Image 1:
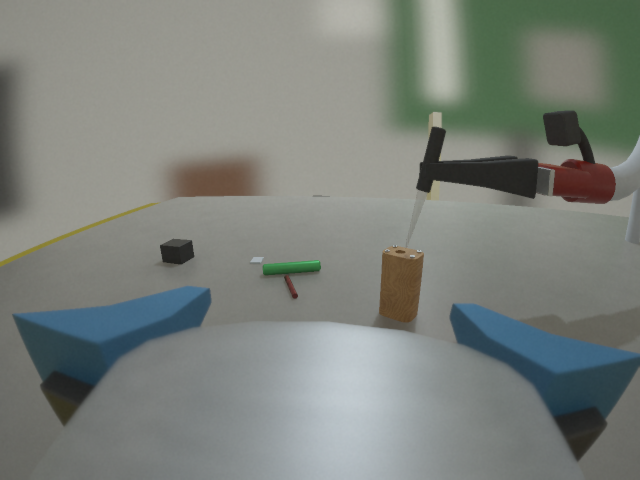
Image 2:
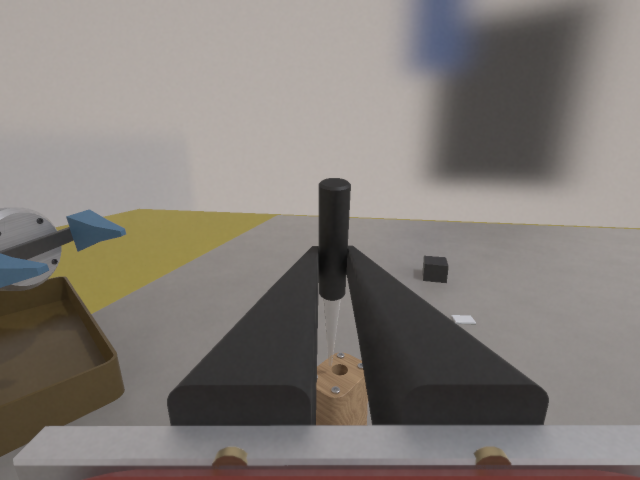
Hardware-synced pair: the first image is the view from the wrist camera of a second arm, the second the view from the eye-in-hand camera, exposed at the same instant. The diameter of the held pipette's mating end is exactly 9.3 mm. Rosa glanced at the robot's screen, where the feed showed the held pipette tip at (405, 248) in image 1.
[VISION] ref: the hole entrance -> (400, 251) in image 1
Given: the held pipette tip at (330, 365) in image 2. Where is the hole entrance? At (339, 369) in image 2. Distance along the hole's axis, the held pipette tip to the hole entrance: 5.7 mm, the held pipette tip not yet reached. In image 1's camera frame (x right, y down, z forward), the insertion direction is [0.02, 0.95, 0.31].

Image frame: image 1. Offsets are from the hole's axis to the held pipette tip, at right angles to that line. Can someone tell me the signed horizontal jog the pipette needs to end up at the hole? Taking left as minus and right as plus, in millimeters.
-4.6 mm

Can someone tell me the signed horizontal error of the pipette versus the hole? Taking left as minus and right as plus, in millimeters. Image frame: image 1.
+4.6 mm

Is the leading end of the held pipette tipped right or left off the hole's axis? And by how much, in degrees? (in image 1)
left, 13°

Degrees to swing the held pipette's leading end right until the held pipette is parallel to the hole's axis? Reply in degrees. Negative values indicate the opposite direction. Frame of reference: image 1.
+13

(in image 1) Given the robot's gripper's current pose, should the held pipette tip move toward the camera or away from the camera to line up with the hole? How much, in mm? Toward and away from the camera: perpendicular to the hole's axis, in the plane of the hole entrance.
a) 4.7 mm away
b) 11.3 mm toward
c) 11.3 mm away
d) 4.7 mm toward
a

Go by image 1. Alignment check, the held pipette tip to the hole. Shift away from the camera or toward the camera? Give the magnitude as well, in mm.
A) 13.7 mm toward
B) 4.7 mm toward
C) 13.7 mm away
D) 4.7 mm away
D

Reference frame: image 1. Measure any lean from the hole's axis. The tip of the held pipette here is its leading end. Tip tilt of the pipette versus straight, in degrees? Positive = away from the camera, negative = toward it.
-5°

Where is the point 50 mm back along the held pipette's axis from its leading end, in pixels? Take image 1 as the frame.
(421, 195)

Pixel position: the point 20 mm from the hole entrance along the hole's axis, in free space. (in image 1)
(401, 231)

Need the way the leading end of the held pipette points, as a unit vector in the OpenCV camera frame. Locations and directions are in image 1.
[-0.23, 0.93, 0.29]

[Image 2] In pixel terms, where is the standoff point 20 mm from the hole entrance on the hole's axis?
(340, 340)

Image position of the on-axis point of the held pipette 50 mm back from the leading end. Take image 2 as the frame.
(331, 300)

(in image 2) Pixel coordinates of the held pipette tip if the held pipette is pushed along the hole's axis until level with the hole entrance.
(330, 373)

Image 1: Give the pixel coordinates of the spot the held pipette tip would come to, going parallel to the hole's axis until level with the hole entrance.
(405, 253)
